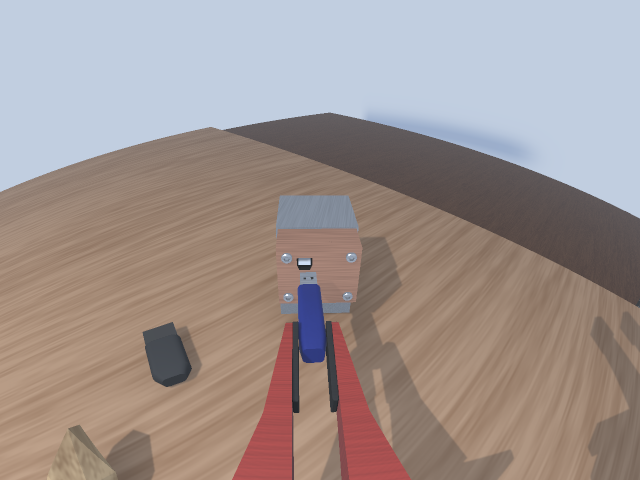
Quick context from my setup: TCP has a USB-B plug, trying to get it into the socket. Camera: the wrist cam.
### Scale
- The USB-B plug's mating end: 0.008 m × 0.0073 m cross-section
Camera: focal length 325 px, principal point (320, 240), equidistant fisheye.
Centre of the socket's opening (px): (304, 264)
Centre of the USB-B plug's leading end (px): (307, 278)
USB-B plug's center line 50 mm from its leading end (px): (313, 350)
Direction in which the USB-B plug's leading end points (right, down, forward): [-0.07, -0.45, 0.89]
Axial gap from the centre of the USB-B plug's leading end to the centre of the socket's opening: 11 mm
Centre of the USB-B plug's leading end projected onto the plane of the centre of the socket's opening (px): (307, 265)
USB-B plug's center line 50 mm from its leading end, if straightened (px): (311, 357)
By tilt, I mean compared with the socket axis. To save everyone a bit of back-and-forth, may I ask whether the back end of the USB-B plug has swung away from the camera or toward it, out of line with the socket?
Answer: Toward
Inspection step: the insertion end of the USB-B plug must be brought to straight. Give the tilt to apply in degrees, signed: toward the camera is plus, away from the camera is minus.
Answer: 5°
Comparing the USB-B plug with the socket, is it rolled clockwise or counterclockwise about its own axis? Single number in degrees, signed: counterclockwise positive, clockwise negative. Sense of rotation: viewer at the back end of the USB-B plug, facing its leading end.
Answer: 0
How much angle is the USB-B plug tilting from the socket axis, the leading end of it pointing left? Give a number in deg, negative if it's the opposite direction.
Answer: 1
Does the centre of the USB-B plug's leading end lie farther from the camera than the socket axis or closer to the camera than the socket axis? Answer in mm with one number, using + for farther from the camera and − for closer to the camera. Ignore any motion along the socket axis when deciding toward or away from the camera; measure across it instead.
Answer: 1
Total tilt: 5°
